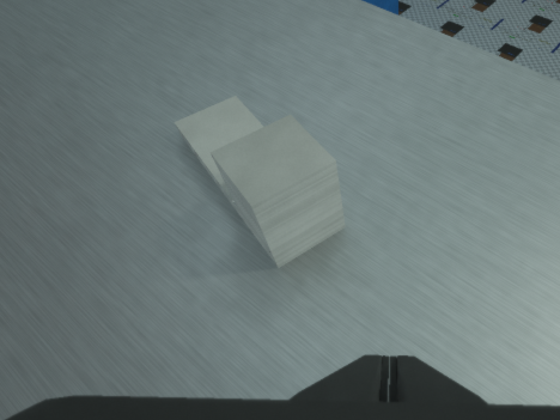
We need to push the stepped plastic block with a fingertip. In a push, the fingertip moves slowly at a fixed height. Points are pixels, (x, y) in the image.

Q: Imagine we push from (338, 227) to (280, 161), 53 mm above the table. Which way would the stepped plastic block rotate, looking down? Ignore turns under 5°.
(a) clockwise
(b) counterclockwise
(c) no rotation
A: c
